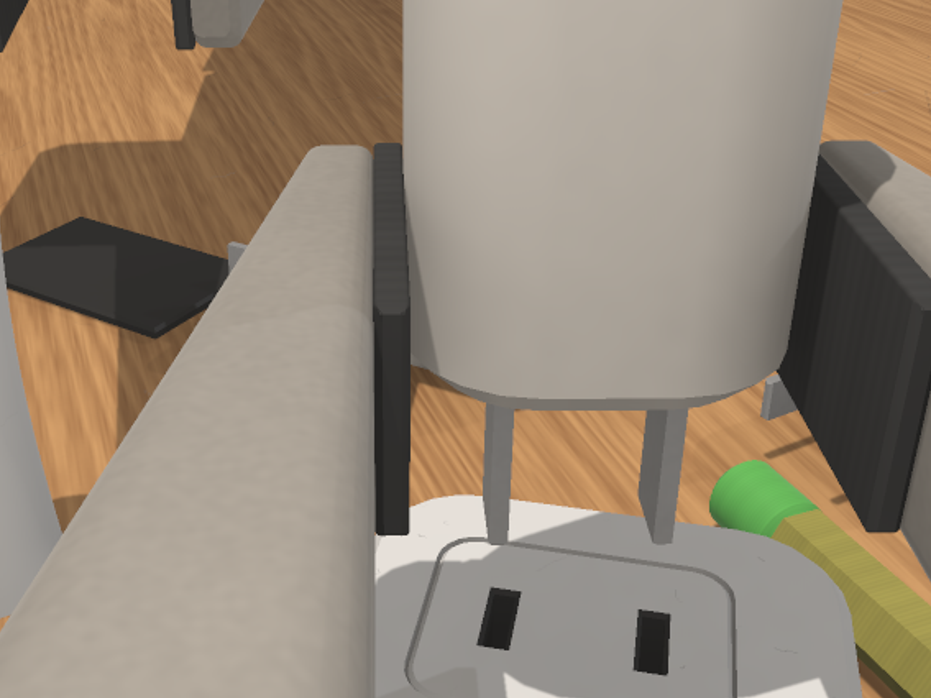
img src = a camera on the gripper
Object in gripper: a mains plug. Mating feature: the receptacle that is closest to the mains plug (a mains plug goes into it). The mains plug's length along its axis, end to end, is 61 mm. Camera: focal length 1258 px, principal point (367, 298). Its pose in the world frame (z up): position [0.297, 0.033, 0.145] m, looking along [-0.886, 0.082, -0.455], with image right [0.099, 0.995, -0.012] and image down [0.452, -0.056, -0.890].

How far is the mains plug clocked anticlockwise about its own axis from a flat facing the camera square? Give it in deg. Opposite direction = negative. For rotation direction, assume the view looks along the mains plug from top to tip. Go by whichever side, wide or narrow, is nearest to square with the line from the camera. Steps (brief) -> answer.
Across its tip, its midline runs from (485, 523) to (663, 522)
Square to the camera, that would run from (485, 513) to (665, 532)
So it's rolled about 11° anticlockwise
Final answer: 11

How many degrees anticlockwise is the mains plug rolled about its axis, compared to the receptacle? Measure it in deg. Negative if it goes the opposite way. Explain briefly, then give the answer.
Across its tip, its midline runs from (485, 523) to (663, 522)
Matched to the receptacle, that would run from (486, 510) to (665, 535)
So it's rolled about 14° anticlockwise
Final answer: 14

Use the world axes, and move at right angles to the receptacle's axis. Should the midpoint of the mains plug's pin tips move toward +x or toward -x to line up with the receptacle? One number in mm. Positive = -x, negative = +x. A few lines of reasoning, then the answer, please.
Move to the right ≈ 0.7 mm, along [0.29, 0.96, 0.00]
Move further from the camera ≈ -0.1 mm, along [-0.96, 0.29, 0.00]
x: 0.7 × 0.29 + -0.1 × -0.96 = 0.3 mm
Final answer: -0.3

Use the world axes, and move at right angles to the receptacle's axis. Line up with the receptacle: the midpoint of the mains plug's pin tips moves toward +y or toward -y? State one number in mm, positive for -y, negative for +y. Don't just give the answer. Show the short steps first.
Move to the right ≈ 0.7 mm, along [0.29, 0.96, 0.00]
Move further from the camera ≈ -0.1 mm, along [-0.96, 0.29, 0.00]
y: 0.7 × 0.96 + -0.1 × 0.29 = 0.6 mm
Final answer: -0.6

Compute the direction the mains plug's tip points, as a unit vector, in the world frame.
[0.00, 0.00, -1.00]

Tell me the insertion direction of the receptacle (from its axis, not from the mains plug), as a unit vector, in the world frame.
[0.00, 0.00, -1.00]
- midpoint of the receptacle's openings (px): (574, 629)
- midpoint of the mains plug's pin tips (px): (574, 522)
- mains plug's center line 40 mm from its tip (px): (612, 27)
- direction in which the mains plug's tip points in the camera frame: [0.01, 0.89, 0.46]
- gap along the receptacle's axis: 10.9 mm
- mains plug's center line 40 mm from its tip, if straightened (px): (612, 27)
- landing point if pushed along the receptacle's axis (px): (566, 627)
